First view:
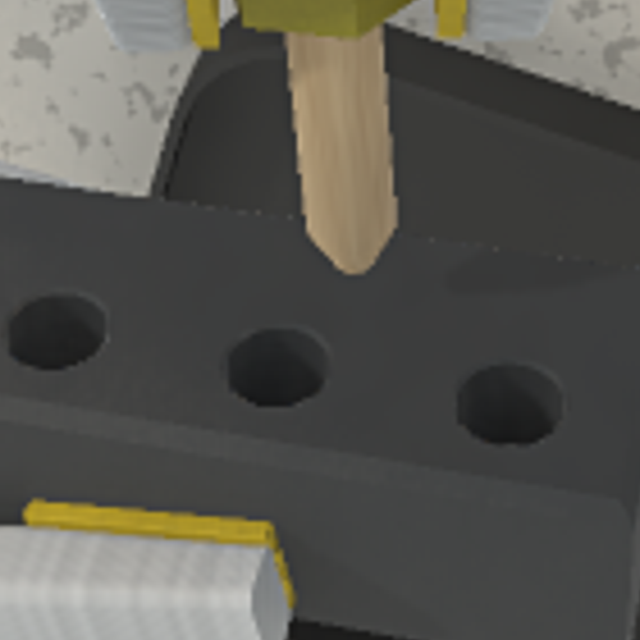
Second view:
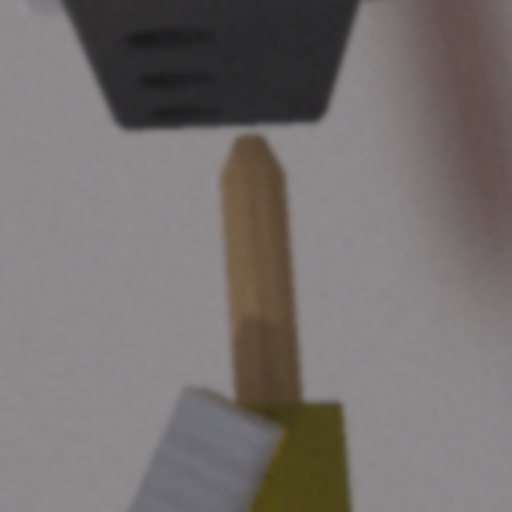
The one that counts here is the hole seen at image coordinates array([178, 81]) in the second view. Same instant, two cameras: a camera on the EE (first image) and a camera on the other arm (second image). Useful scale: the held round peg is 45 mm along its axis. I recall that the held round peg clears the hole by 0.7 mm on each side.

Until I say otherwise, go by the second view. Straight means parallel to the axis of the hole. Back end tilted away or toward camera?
toward
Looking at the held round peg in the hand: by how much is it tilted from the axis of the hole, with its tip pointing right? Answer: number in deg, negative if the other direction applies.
-2
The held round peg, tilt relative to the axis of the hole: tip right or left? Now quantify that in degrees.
2 degrees left
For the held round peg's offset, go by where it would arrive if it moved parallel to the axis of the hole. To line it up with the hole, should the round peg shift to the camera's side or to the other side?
the camera's side
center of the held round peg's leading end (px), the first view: [354, 260]
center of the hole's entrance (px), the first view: [277, 363]
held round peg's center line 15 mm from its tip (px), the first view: [342, 123]
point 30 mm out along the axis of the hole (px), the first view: [251, 94]
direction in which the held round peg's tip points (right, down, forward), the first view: [0.10, 0.75, 0.65]
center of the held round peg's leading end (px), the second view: [249, 136]
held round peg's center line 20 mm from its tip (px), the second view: [262, 317]
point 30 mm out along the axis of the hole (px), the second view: [188, 360]
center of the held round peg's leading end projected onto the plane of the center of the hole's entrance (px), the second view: [247, 87]
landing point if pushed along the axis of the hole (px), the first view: [357, 306]
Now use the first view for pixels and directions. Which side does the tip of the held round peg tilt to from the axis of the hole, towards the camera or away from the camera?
towards
